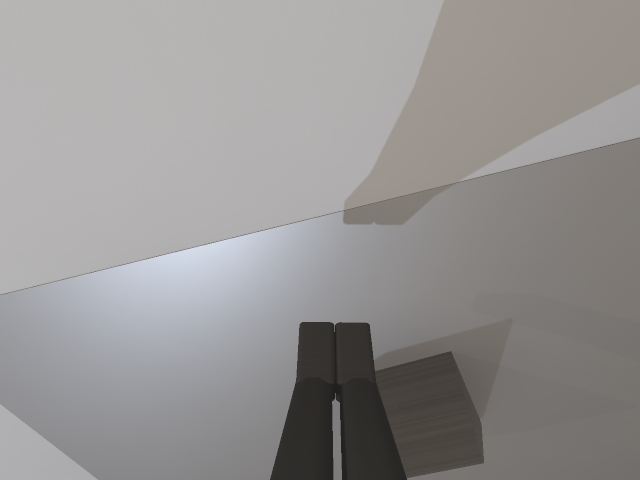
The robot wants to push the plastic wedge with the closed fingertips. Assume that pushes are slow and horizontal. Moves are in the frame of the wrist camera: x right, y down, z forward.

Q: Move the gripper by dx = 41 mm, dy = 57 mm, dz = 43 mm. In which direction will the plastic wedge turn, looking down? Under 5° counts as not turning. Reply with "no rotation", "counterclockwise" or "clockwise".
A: clockwise

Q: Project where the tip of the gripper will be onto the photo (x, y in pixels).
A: (442, 463)

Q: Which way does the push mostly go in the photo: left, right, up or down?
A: down

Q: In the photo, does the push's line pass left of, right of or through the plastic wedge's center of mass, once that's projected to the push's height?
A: Right of it
